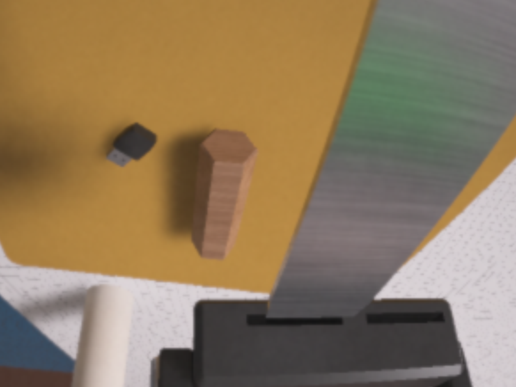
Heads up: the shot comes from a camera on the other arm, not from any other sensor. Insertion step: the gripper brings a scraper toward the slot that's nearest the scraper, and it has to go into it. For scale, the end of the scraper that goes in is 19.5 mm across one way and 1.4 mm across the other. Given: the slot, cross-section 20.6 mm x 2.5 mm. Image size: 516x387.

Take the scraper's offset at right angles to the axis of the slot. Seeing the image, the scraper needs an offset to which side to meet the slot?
The left
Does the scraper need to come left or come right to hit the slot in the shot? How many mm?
Left, 2.1 mm
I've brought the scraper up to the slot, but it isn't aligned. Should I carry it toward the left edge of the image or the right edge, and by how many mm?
The left edge, 2.1 mm
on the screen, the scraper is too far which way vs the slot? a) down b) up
a
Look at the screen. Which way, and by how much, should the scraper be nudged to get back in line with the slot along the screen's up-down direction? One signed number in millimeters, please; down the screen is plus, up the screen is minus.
-0.6 mm
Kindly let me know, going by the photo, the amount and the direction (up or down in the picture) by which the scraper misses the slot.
Down, 0.6 mm
